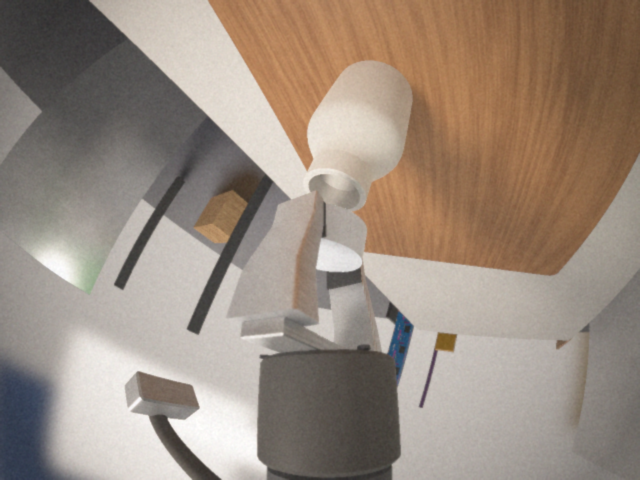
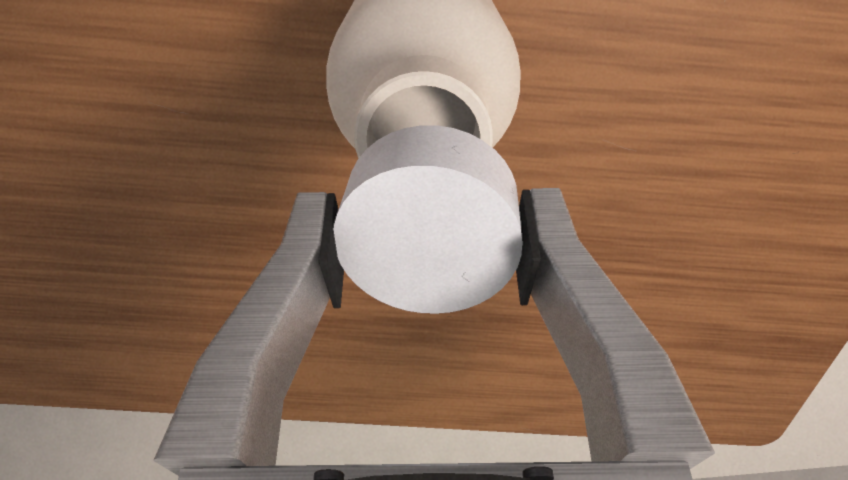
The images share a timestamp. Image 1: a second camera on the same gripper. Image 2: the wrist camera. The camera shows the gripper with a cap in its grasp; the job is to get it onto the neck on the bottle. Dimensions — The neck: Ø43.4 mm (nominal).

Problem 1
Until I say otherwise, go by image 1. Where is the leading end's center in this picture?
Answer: [327, 225]
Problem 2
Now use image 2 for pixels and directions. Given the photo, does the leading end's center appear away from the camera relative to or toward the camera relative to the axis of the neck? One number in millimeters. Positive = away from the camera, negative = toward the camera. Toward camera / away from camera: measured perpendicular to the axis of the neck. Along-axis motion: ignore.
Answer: 6.1
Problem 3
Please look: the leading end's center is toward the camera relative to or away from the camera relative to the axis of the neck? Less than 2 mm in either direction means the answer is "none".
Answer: Away
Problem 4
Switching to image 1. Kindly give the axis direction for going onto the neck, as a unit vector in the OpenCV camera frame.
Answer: [0.32, -0.85, 0.41]
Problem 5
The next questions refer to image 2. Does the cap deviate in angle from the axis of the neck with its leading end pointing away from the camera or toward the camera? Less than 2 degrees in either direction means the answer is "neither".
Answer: Toward
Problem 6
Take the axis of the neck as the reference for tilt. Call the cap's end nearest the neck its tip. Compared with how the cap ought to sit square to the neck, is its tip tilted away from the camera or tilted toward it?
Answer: Toward it
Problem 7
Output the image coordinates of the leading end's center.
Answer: [431, 202]
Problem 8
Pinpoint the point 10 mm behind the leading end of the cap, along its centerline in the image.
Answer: [429, 223]
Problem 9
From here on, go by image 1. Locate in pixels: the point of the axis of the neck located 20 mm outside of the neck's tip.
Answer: [323, 217]
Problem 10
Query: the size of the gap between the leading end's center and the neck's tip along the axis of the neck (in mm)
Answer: 27.4 mm
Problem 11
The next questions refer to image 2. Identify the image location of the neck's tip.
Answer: [423, 141]
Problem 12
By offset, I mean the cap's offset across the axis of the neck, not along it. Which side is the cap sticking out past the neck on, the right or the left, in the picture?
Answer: right
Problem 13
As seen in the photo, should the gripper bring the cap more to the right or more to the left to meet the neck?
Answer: It should bring it more to the left.
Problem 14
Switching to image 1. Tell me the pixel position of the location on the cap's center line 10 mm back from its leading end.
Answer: [323, 240]
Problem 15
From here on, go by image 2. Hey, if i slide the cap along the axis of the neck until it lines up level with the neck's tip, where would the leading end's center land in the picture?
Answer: [430, 159]
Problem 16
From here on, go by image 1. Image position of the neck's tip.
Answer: [333, 192]
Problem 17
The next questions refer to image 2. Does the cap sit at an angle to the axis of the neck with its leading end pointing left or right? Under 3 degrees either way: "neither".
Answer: Right
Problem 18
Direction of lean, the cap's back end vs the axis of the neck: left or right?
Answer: Left
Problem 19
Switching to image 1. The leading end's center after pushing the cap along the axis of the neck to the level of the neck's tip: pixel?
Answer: [340, 190]
